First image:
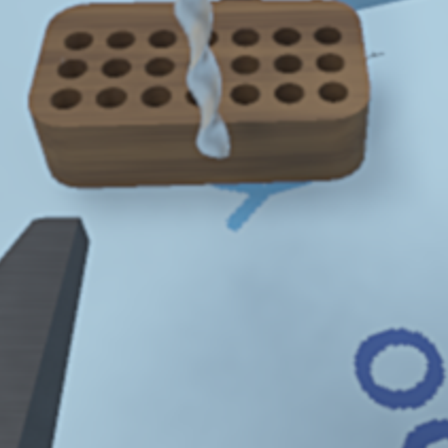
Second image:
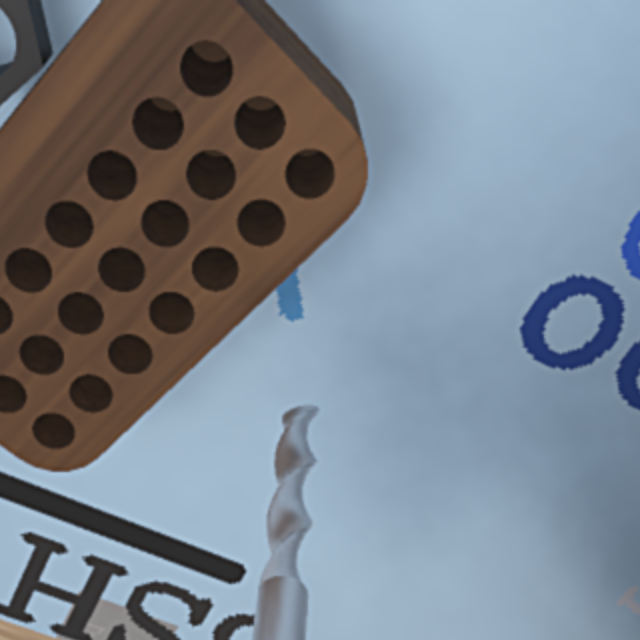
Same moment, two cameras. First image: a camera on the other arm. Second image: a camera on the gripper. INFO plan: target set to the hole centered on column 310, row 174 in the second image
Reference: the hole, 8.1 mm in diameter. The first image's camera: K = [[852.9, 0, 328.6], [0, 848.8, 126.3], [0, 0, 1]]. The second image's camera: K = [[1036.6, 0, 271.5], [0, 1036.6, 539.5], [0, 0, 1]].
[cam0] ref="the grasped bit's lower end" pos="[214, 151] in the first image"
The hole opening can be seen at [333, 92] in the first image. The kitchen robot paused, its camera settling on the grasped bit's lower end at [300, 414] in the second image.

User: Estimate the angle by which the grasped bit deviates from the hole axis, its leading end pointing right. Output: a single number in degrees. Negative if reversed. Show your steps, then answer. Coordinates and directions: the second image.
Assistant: Leading end at [300, 414]
50 mm back along its center line: [283, 590]
If it were straight, that would be at [307, 596]
The difference has a component of 23.8 px left
At about 7.15 px/mm, that's 23.8 / 7.15 = 3.3 mm
Its rear end leans asin(3.3 / 50) = 4° that way, so its leading end points right
Final answer: 4

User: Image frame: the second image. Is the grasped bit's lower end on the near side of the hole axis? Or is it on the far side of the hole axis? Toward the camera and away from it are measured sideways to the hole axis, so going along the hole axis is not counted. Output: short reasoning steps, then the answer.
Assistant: The second image: leading end at [300, 414], hole at [310, 174]
The first image: leading end at [214, 151], hole at [333, 92]
Let g be the gap along the axis, d the offset away from the second image's camera, and s the offset to the right in the second image
s ≈ -4.1 mm
In the second image it looks 40.0 mm out along the axis: 0.31 g + 0.95 d + 0.04 s = 40.0
In the first image it looks -14.5 mm out along the axis: 0.72 g - 0.56 d - 0.4 s = -14.5
Solving: g = 8.3 mm, d = 39.6 mm
Final answer: far side

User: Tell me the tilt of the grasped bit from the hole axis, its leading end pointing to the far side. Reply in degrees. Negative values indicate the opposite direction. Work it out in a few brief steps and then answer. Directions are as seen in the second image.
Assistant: If it were straight, the grasped bit would be seen about 30° from end-on
It's seen about 29° from end-on
Its rear end leans 30 - 29 = 1° to the near side, so its leading end points to the far side
Final answer: 1
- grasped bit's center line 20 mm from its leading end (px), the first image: [204, 83]
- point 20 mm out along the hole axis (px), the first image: [335, 32]
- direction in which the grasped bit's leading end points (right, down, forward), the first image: [0.01, 0.73, 0.68]
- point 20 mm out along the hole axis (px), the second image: [314, 218]
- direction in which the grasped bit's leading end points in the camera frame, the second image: [0.07, -0.59, 0.80]
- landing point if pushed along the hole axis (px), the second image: [299, 391]
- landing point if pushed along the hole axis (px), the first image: [216, 174]

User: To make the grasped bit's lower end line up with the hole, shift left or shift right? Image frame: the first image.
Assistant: right

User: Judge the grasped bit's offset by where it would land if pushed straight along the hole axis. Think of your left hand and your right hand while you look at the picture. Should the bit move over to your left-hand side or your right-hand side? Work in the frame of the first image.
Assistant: It should move over to the right-hand side.
